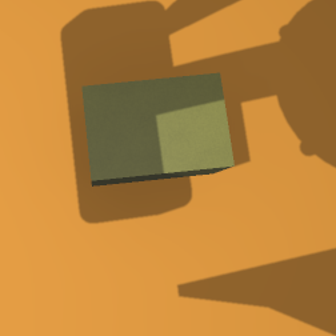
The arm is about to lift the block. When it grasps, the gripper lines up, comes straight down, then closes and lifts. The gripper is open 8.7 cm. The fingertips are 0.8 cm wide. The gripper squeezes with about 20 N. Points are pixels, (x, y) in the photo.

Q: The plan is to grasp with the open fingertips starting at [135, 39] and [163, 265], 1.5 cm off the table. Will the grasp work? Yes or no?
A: Yes
